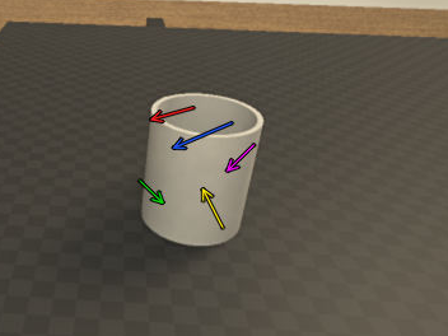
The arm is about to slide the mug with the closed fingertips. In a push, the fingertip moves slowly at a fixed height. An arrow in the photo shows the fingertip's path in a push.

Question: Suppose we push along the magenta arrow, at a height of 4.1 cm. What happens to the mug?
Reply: It slides, and turns clockwise by about 25° (seen from above).
